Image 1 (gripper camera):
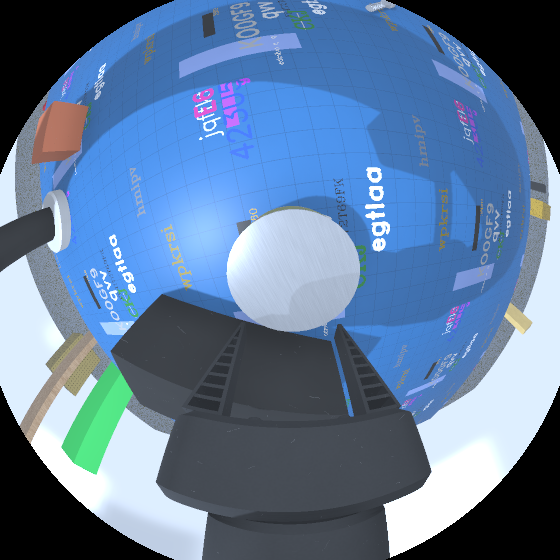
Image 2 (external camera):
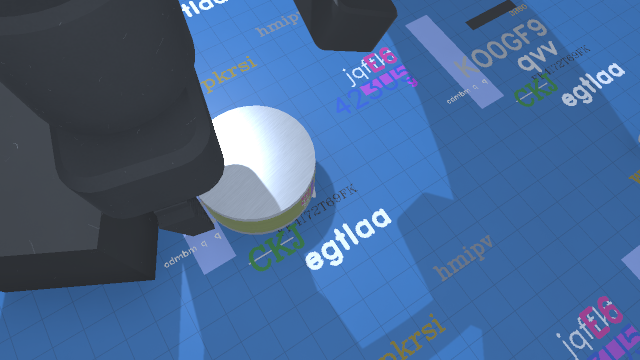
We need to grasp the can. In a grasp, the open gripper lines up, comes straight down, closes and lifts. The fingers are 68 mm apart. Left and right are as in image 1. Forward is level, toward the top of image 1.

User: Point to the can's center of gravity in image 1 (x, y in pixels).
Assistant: (293, 268)
